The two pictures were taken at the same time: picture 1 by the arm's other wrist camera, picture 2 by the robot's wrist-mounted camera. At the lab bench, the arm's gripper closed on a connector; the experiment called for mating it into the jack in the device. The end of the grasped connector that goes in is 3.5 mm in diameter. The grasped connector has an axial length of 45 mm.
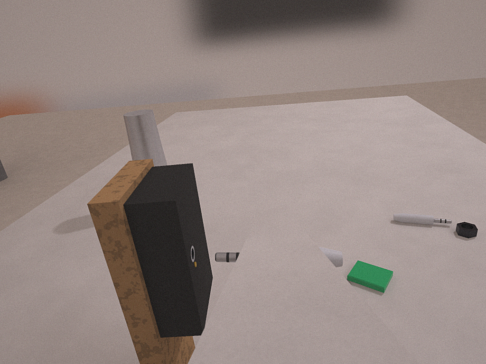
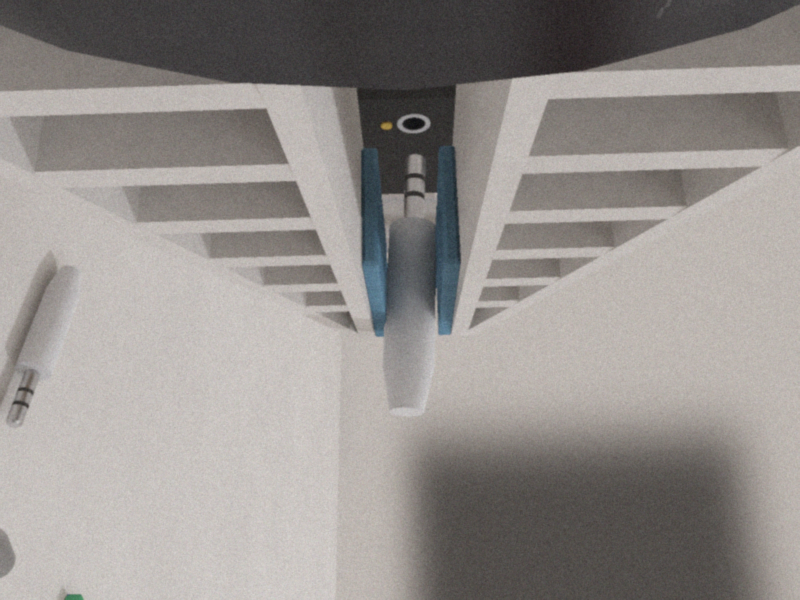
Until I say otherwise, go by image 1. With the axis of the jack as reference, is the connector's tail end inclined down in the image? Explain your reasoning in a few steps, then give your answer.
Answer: Tip at [215, 257]
30 mm back along its center line: [298, 258]
If it were straight, that would be at [297, 251]
The difference has a component of 6.9 px down in the image
At about 2.86 px/mm, that's 6.9 / 2.86 = 2.4 mm
Its tail end leans asin(2.4 / 30) = 5° that way, so its tip points up in the image
Answer: yes
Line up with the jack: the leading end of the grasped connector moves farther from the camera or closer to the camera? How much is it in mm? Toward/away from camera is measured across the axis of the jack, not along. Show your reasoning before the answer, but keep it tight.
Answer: Image 1: tip at [215, 257], jack at [192, 253]
Image 2: tip at [415, 157], jack at [413, 123]
Let g be the gap along the axis, d the offset away from image 1's camera, and s the offset downward in image 1
s ≈ 1.8 mm
In image 1 it looks 8.2 mm out along the axis: 0.97 g + 0.23 d = 8.2
In image 2 it looks 0.1 mm across the axis (right is positive): -0.59 d - 0.81 s = 0.1
Solving: g = 9.1 mm, d = -2.6 mm
Answer: farther, 2.6 mm
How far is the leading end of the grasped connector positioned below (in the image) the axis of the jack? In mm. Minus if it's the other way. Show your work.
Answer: Tip at [215, 257], jack at [192, 253]
Gap along the axis ≈ 9.0 mm
Pushed straight in, it lands at [191, 258]
Its miss has a component of 4.8 px down in the image
Scale that way ≈ 2.75 px/mm
Offset = 4.8 / 2.75 = 1.7 mm
Answer: 1.7
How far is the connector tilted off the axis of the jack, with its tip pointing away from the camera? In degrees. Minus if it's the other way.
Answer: 1
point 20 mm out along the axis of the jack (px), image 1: [245, 250]
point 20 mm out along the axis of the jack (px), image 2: [416, 223]
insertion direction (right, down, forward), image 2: [-0.02, -0.94, 0.34]
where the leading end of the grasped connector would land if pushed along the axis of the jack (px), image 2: [414, 113]
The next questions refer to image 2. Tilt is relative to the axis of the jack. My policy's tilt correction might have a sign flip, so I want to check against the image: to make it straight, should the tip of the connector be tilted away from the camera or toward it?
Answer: The tip should be tilted toward the camera.
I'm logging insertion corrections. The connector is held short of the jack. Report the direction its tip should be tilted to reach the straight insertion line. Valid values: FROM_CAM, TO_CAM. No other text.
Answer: TO_CAM
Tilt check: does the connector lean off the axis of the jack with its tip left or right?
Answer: right
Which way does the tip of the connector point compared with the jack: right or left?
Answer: Right
